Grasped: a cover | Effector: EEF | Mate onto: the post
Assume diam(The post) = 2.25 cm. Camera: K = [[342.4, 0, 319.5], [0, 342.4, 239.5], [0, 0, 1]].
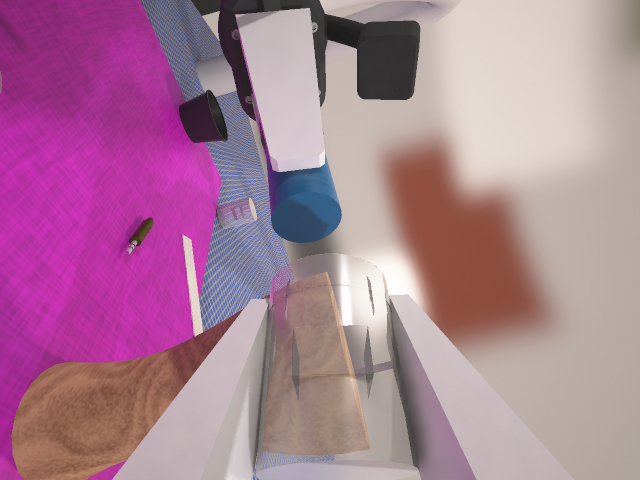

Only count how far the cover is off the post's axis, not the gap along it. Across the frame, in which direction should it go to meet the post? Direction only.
left
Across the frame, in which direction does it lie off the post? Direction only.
right
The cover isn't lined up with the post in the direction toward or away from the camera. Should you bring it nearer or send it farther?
Nearer
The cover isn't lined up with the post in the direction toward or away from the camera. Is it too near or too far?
Too far
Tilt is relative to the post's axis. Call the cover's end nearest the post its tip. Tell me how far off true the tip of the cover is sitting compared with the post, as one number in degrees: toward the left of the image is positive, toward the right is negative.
-7.3°
